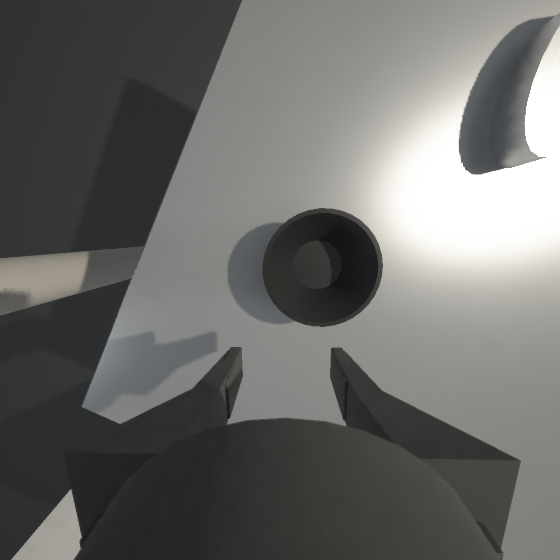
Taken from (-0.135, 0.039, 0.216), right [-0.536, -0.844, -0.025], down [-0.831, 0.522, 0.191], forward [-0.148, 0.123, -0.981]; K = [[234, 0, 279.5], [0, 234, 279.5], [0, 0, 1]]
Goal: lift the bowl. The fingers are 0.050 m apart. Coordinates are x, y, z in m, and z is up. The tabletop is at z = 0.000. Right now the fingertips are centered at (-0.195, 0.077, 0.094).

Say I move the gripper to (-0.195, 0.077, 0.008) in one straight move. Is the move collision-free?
No.
